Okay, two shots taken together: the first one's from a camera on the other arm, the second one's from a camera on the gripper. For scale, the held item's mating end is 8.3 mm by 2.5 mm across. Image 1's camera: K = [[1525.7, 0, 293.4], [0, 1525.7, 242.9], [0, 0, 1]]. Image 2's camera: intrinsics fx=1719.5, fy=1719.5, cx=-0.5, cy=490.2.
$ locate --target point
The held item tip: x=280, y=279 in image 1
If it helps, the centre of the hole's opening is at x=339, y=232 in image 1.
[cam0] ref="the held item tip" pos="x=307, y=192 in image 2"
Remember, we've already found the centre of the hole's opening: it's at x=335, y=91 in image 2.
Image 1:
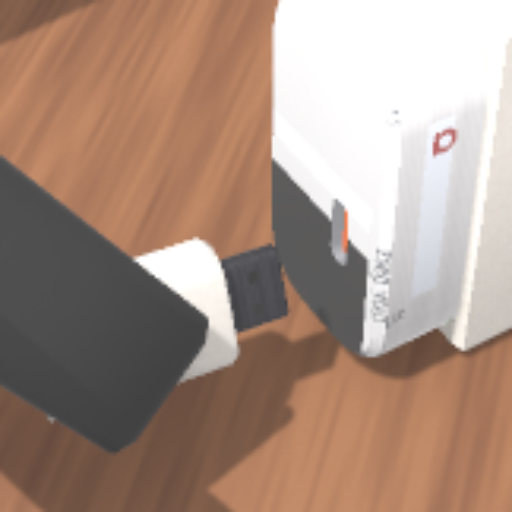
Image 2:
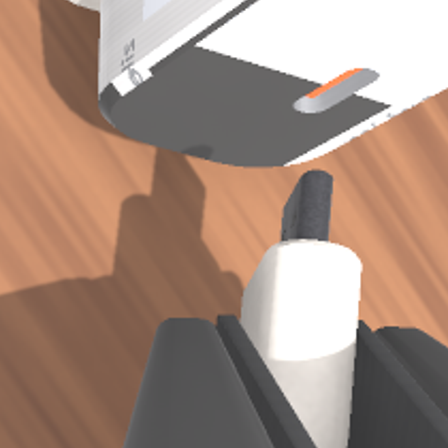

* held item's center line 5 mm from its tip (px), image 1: x=236, y=294
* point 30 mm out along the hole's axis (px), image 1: x=80, y=344
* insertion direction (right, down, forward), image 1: [0.85, -0.36, 0.39]
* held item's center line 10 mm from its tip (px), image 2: x=297, y=310
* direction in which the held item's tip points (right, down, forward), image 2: [0.13, -0.95, 0.27]
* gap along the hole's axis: 7 mm
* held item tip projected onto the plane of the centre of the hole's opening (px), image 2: x=307, y=106
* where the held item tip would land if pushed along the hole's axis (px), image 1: x=337, y=254
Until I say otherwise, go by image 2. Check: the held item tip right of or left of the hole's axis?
left
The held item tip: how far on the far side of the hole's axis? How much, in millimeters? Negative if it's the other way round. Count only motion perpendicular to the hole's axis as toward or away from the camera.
3
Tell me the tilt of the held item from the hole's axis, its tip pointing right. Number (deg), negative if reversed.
4
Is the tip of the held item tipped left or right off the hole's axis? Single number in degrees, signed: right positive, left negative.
4
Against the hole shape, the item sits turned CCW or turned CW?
CCW
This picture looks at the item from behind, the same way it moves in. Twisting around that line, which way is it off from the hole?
Counterclockwise.
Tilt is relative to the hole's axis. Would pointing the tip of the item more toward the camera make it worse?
No
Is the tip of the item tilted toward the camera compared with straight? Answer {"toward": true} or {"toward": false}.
{"toward": false}
